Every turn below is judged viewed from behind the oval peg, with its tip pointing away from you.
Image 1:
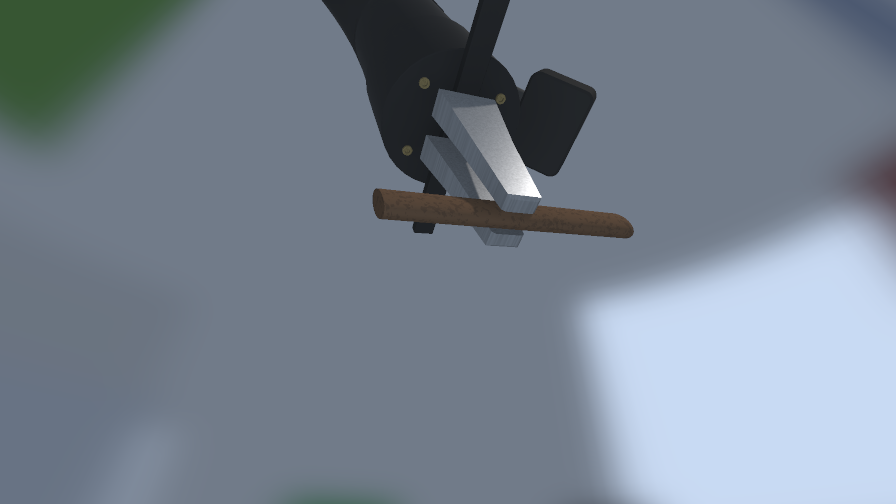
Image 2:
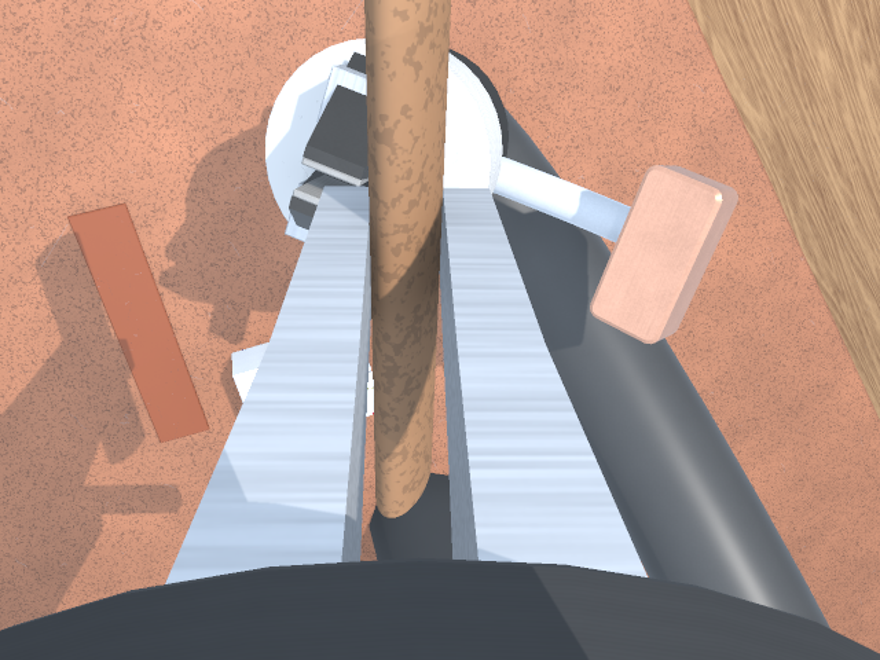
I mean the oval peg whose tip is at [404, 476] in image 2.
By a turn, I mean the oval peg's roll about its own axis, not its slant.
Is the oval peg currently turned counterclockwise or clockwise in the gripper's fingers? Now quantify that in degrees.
Clockwise, 16.9°
